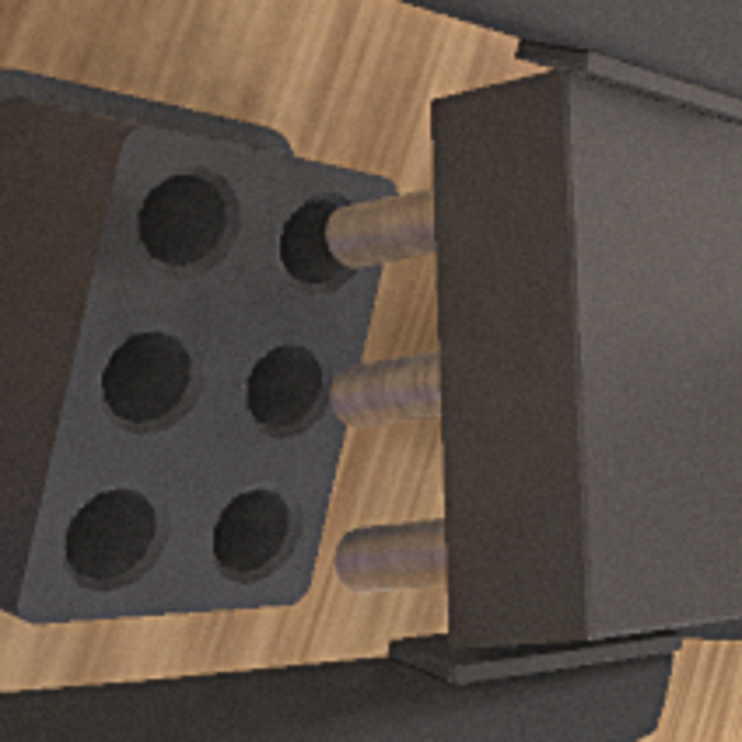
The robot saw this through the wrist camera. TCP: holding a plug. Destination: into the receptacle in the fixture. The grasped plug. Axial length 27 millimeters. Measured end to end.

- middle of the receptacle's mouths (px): (225, 383)
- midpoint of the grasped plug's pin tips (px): (419, 399)
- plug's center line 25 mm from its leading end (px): (681, 360)
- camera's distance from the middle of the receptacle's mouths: 14.5 cm
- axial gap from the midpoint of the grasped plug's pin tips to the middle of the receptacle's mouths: 14 mm
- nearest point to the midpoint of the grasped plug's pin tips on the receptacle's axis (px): (351, 424)
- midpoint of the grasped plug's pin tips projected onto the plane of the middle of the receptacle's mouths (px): (294, 361)
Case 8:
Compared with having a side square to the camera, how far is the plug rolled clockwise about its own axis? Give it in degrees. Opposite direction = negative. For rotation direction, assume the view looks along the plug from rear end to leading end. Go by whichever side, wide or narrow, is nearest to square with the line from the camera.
9
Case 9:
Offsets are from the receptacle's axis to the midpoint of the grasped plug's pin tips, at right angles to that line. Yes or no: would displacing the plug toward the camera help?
Yes
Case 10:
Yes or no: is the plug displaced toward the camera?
No
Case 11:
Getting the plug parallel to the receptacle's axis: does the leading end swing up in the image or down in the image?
up
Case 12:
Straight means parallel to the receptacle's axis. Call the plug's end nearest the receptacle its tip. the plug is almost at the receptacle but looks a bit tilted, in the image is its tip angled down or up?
its tip is angled down.
